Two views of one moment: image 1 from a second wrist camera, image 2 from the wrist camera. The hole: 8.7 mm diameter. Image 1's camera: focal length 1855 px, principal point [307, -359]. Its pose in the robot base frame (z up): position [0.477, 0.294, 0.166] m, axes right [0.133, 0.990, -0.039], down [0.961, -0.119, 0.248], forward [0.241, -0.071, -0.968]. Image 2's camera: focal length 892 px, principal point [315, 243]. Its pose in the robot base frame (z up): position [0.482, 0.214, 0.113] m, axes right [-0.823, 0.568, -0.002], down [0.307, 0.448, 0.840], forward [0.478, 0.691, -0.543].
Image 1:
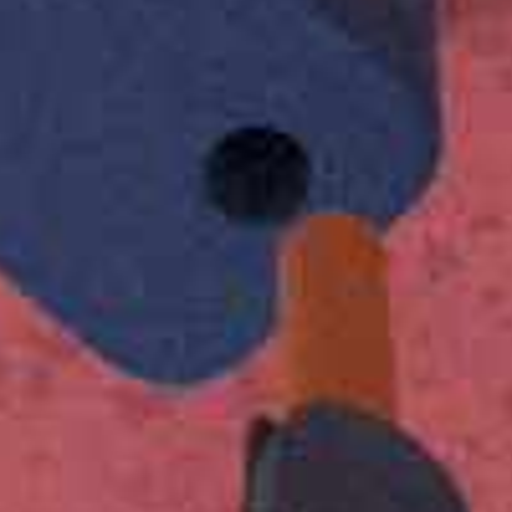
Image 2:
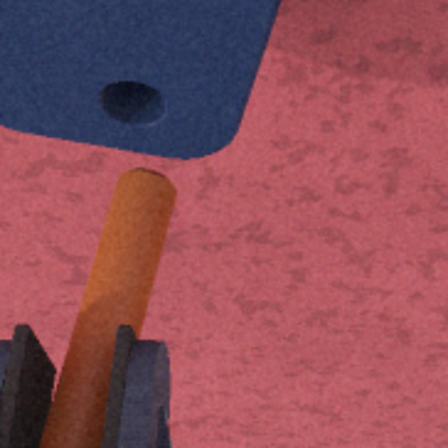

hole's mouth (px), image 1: [259, 176]
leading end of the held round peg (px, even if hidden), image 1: [331, 240]
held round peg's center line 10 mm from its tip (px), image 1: [336, 345]
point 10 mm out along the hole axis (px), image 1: [250, 247]
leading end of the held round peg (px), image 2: [149, 178]
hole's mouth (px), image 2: [132, 105]
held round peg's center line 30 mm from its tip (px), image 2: [89, 394]
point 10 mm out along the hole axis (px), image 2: [123, 164]
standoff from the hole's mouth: 8 mm
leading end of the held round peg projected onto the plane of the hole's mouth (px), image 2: [155, 132]
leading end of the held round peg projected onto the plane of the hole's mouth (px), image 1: [333, 184]
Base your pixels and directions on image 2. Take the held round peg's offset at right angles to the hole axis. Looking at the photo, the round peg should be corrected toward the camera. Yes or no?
Yes
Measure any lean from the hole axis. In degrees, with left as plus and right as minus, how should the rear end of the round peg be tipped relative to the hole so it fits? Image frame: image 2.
-7°
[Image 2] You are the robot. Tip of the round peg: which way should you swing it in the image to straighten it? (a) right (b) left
b
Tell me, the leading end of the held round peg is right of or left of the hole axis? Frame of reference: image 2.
right
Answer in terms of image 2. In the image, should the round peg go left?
Yes
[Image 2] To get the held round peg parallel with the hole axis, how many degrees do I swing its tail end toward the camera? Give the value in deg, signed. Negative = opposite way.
11
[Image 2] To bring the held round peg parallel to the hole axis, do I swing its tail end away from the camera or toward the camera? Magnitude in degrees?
toward, 11°
